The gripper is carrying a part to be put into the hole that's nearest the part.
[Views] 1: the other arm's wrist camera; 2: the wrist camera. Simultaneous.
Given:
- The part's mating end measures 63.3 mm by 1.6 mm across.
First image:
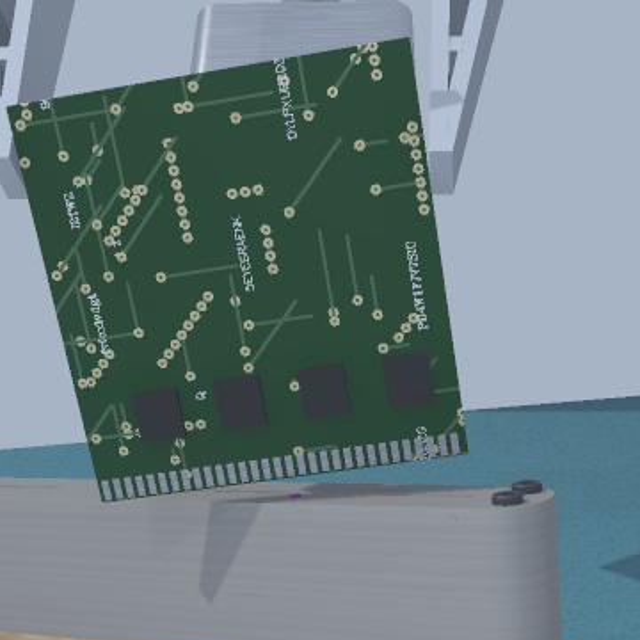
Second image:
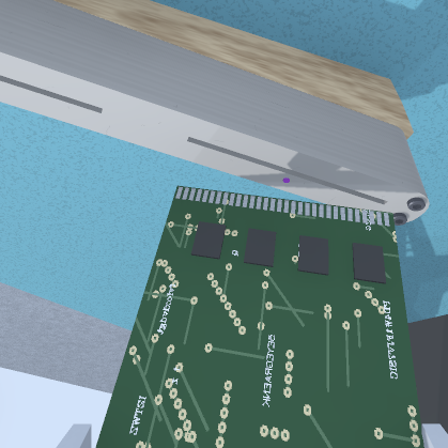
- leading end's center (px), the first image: [282, 477]
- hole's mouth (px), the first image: [306, 492]
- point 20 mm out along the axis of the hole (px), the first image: [296, 379]
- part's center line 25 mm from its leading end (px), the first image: [255, 334]
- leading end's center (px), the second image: [281, 199]
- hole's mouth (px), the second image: [291, 172]
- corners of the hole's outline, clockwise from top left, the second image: [191, 137], [385, 200], [382, 204], [189, 141]
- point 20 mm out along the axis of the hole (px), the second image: [293, 239]
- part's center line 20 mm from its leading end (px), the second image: [274, 275]
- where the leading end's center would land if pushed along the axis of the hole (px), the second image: [281, 187]
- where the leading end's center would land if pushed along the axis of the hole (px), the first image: [285, 501]

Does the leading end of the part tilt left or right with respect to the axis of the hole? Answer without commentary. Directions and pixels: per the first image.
right

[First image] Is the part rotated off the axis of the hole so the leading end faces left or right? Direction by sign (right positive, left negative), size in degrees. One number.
5

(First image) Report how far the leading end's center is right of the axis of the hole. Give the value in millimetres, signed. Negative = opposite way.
-4

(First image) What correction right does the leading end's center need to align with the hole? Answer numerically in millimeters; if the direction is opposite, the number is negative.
4

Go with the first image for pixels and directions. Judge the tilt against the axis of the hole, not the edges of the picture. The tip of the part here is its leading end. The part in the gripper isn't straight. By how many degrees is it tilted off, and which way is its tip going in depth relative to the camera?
9°, tip away from the camera

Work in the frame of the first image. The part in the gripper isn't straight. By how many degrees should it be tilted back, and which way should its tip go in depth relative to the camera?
9°, tip toward the camera

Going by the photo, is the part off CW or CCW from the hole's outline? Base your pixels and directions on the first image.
It's off 22° CCW.

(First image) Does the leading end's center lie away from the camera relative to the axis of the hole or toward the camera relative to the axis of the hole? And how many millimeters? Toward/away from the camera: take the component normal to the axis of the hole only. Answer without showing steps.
7 mm toward

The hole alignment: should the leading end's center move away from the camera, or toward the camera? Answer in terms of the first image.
away

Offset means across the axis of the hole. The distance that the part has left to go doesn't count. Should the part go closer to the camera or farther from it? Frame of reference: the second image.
Closer

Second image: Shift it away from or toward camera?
Toward
